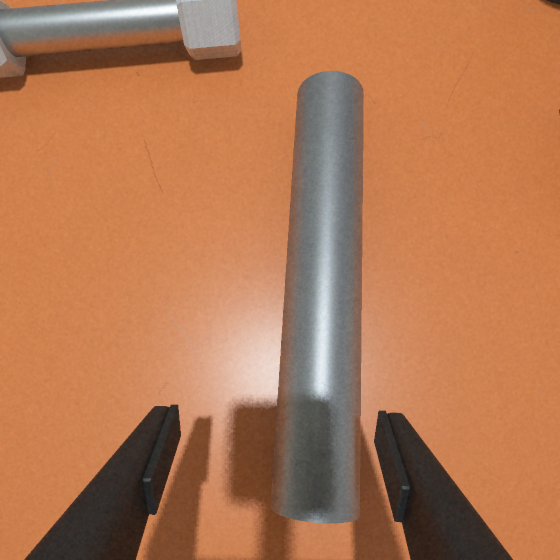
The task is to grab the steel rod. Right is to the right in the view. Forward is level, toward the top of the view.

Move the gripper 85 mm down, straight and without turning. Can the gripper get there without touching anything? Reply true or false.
false
